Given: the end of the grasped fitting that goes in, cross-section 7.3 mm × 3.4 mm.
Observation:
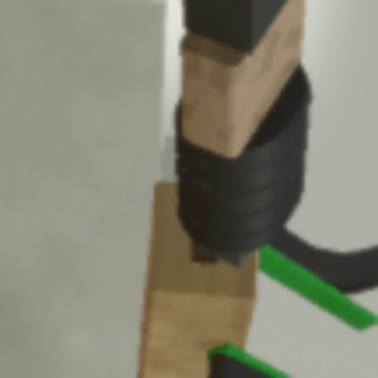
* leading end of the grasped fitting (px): (240, 242)
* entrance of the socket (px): (205, 238)
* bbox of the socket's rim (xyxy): [190, 213, 220, 265]
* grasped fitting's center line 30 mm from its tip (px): (244, 71)
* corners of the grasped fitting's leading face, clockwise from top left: (241, 216), (266, 226), (239, 269), (214, 259)
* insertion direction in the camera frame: [-0.16, 0.45, 0.88]
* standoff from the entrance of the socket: 3.9 mm
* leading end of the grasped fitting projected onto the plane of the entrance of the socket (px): (236, 260)

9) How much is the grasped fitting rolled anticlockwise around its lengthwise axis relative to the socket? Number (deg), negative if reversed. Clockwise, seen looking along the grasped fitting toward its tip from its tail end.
-26

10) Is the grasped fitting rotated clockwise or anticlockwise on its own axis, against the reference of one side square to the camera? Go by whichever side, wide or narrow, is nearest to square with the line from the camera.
clockwise

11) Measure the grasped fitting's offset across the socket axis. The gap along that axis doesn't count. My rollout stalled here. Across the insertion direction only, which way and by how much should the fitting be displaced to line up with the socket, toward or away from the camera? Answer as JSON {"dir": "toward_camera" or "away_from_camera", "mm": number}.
{"dir": "away_from_camera", "mm": 2.3}

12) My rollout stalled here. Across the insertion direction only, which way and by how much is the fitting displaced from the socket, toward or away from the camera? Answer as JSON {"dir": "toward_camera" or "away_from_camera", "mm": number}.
{"dir": "toward_camera", "mm": 2.3}

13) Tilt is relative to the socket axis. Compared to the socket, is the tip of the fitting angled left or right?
Right.

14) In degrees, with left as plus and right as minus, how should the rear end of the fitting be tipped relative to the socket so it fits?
-6°
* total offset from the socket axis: 4.9 mm
